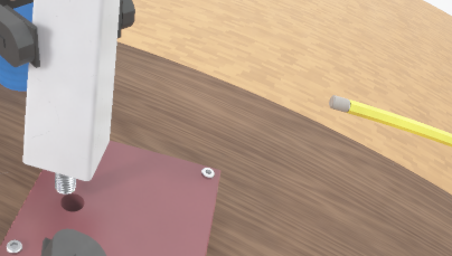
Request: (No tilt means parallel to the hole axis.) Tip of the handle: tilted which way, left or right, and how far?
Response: 2.6° to the left
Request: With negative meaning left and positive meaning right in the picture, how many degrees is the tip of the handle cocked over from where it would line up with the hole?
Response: -2.6°
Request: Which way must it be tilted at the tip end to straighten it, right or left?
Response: right
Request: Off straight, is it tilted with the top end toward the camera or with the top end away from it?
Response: Top away
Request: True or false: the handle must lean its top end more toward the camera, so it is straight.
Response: True
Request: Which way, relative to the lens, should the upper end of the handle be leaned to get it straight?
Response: Toward the lens
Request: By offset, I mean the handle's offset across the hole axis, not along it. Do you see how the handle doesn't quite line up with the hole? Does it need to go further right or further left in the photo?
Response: It needs to go further right.
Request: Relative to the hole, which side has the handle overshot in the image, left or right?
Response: Left
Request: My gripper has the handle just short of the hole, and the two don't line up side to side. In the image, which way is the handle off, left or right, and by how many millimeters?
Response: Left, 3 mm
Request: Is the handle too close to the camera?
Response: No.
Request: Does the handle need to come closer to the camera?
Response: Yes.
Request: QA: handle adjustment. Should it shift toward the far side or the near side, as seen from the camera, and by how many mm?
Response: Near side, 3 mm
